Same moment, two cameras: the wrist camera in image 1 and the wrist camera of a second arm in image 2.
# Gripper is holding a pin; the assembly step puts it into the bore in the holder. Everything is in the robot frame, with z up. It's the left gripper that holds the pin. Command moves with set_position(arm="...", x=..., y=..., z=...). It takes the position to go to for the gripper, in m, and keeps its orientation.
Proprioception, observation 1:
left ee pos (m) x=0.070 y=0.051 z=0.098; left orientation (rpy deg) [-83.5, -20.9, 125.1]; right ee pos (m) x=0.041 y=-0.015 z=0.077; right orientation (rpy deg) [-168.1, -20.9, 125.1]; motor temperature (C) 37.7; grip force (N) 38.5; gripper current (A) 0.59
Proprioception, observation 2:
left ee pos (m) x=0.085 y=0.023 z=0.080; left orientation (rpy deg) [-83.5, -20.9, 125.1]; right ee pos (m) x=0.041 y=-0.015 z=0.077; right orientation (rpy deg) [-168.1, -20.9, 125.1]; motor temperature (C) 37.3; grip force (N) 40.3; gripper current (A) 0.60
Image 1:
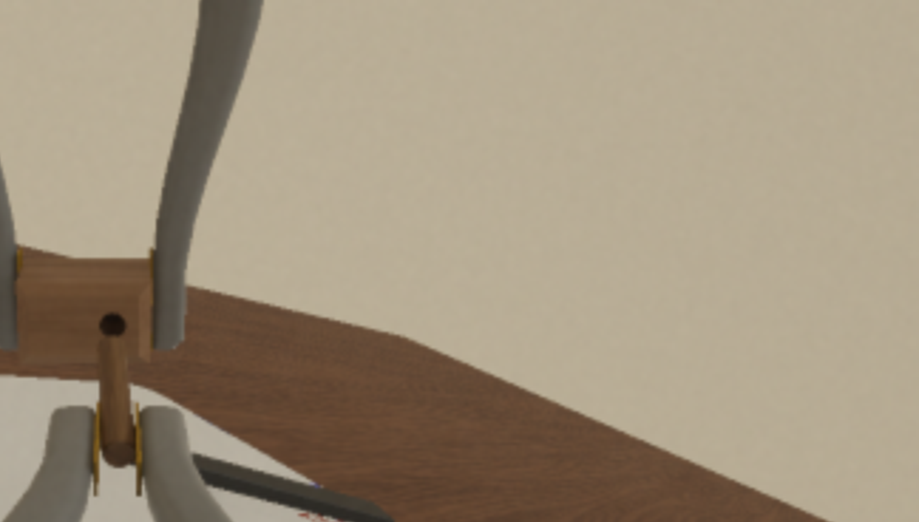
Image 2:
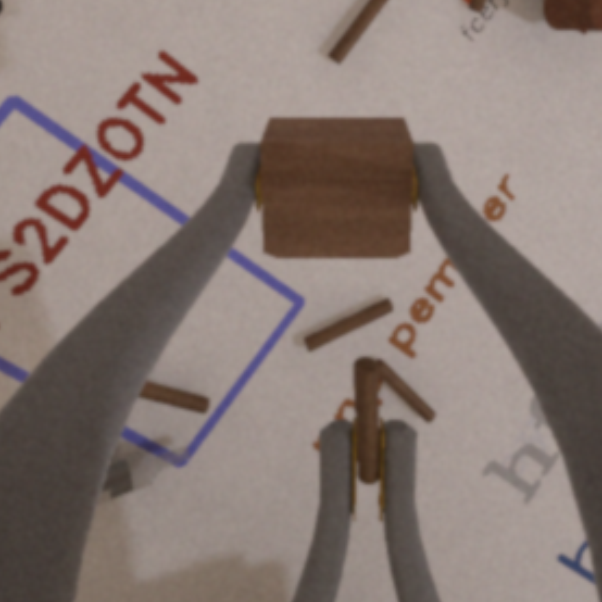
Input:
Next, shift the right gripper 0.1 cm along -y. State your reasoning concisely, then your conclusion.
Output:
Now at x=0.041 y=-0.015 z=0.077
Move by x=0.000 y=-0.001 z=0.000
x: 0.041 + 0.000 = 0.041
y: -0.015 - 0.001 = -0.016
z: 0.077 + 0.000 = 0.077
Answer: set_position(arm="right", x=0.041, y=-0.016, z=0.077)
